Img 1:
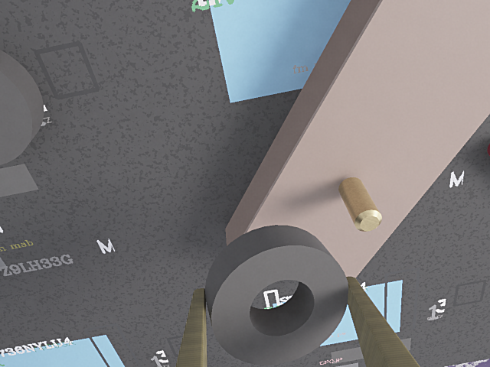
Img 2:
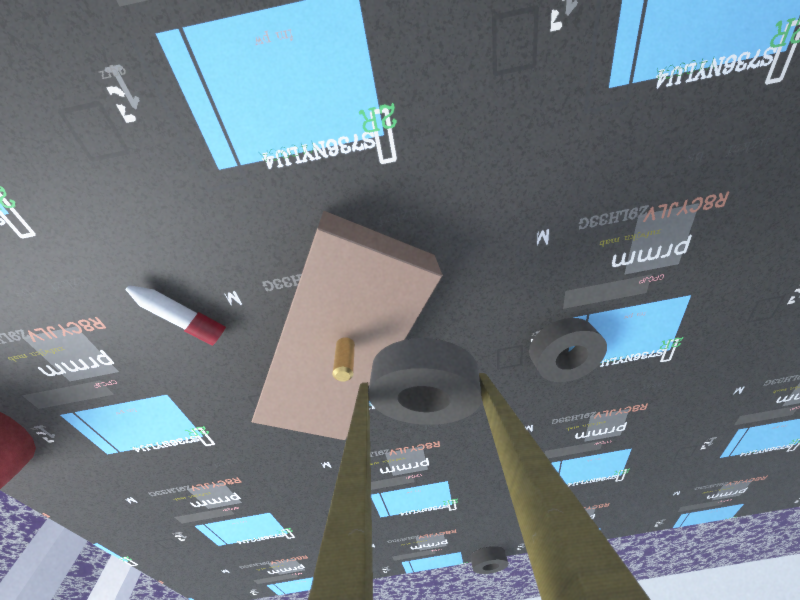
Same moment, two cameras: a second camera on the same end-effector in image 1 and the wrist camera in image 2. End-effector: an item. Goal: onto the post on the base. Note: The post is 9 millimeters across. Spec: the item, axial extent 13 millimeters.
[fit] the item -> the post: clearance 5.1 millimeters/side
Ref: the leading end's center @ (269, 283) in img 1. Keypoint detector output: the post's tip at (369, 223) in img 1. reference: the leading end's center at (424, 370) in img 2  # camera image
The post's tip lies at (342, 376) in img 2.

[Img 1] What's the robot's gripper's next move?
Tilt the item's back end 12° left and 8° away from the camera, pivoting on its leading end. Move the item 36 mm right. Then guide it straight on.

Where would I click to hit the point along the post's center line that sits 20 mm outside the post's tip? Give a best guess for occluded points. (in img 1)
(393, 268)

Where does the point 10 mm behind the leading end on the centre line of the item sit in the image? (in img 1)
(279, 303)

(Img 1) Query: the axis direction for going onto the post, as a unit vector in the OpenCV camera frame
[-0.08, -0.55, 0.83]

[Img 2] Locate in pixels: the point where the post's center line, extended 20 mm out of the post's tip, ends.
(339, 415)

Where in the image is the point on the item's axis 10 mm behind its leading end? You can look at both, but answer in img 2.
(424, 393)

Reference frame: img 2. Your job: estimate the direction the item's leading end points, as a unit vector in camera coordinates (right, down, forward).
[0.07, -0.71, 0.70]

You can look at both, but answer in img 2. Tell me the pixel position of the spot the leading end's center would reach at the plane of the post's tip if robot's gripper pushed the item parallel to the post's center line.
(420, 350)

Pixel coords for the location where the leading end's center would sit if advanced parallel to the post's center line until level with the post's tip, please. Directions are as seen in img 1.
(265, 257)

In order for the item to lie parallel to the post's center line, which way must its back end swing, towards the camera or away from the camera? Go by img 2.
Towards

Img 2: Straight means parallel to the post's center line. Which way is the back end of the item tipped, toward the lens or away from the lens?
Away from the lens
